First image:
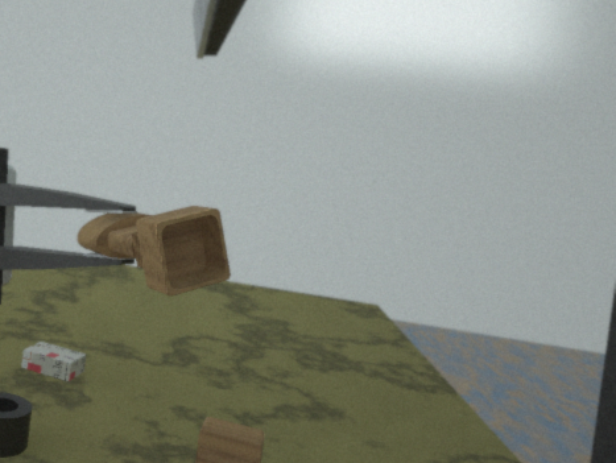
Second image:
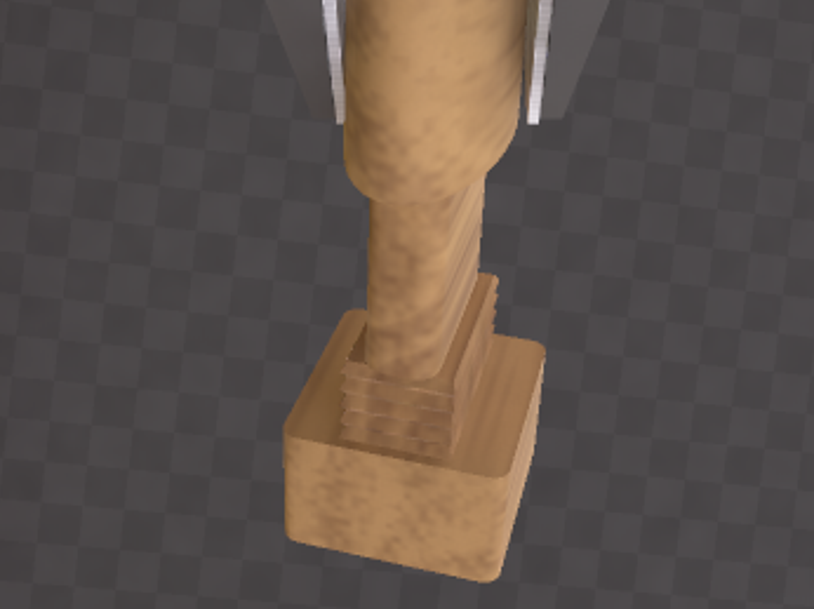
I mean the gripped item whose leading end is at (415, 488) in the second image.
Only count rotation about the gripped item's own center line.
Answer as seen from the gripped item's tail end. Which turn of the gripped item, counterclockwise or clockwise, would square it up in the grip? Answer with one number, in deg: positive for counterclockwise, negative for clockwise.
14
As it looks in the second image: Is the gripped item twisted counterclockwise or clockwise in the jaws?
Clockwise
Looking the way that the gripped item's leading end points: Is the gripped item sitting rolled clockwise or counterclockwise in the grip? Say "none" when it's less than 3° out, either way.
Clockwise
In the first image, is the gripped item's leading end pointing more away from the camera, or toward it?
Toward
